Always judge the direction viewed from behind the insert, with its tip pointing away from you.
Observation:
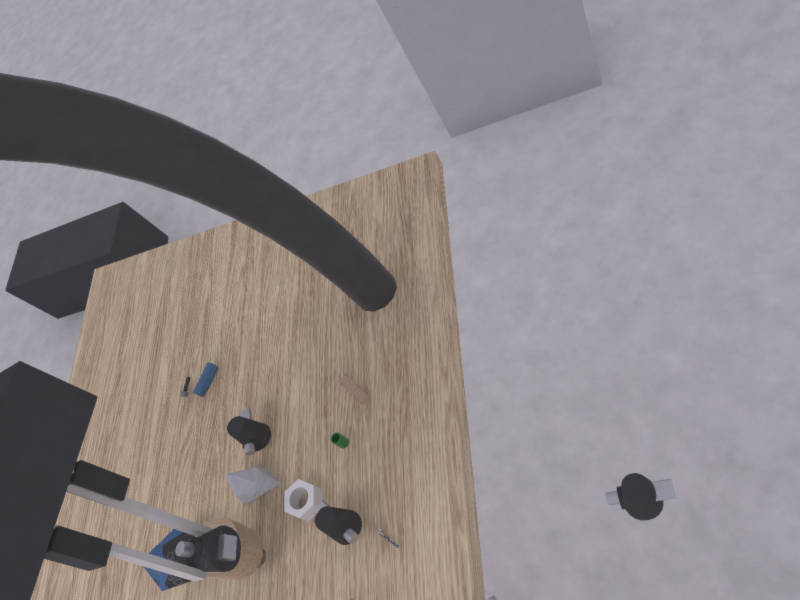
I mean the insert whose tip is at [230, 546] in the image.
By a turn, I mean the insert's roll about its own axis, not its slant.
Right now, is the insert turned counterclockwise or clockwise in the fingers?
clockwise
